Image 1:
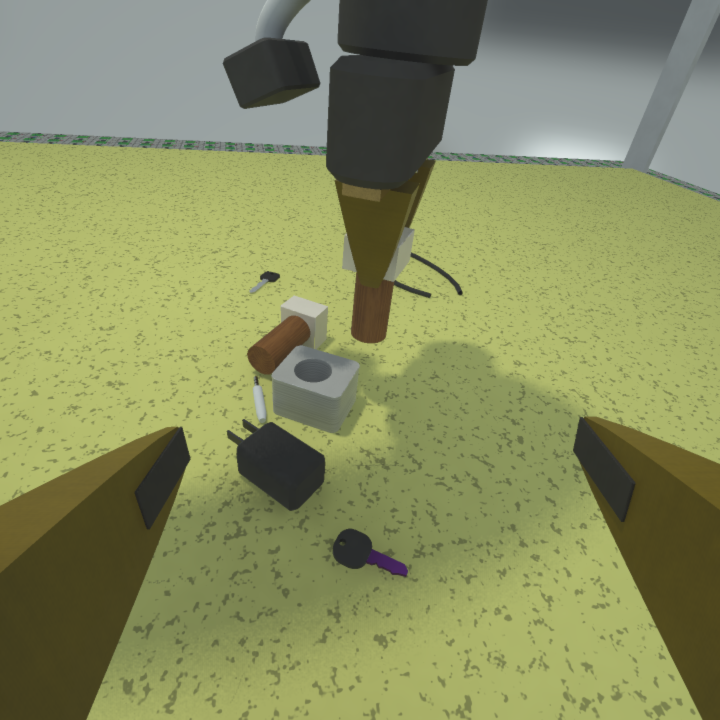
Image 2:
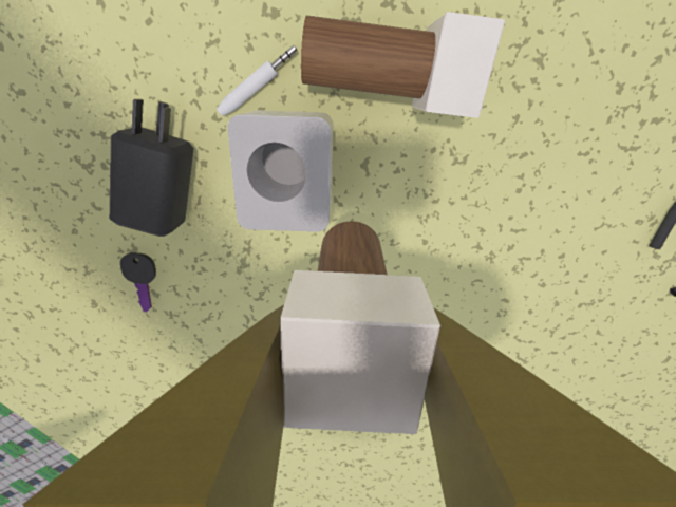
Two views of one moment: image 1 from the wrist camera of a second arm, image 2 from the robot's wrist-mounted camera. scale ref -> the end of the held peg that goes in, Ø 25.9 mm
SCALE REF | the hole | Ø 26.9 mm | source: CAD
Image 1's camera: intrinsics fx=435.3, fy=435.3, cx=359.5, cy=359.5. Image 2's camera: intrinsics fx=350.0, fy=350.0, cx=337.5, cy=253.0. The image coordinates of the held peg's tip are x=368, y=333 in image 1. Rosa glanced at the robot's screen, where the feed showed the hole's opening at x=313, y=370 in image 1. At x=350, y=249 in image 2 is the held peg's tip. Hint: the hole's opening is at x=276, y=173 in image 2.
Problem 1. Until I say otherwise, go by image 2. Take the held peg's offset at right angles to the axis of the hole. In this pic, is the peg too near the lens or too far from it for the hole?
Too far
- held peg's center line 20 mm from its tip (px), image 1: x=371, y=309
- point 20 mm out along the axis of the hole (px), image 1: x=313, y=347
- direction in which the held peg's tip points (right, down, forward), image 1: [-0.09, 0.80, 0.60]
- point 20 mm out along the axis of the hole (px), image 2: x=267, y=184
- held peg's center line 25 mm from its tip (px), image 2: x=351, y=277
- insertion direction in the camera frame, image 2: [0.02, -0.43, 0.90]
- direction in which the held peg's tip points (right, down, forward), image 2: [0.02, -0.43, 0.90]
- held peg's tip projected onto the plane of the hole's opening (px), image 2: x=350, y=232
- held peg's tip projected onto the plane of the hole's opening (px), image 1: x=365, y=354
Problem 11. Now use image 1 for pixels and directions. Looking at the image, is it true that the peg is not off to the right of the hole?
No
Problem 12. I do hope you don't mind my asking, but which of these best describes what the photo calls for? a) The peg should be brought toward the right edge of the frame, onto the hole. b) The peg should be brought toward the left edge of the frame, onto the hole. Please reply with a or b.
b
